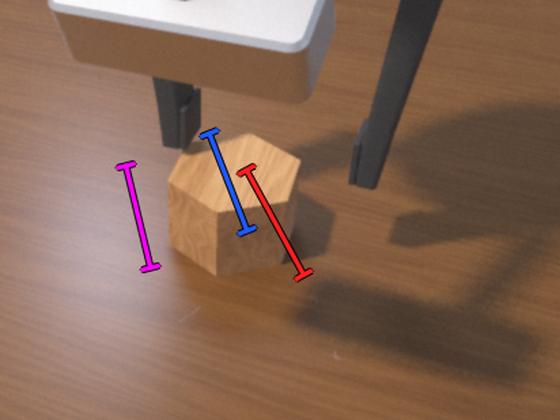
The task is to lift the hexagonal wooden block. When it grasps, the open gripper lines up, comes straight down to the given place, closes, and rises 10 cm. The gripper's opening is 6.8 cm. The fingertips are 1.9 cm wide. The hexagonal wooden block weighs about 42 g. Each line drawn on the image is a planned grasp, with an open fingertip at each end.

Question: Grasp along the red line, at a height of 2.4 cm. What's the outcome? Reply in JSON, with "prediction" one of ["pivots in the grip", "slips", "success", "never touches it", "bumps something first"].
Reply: {"prediction": "bumps something first"}
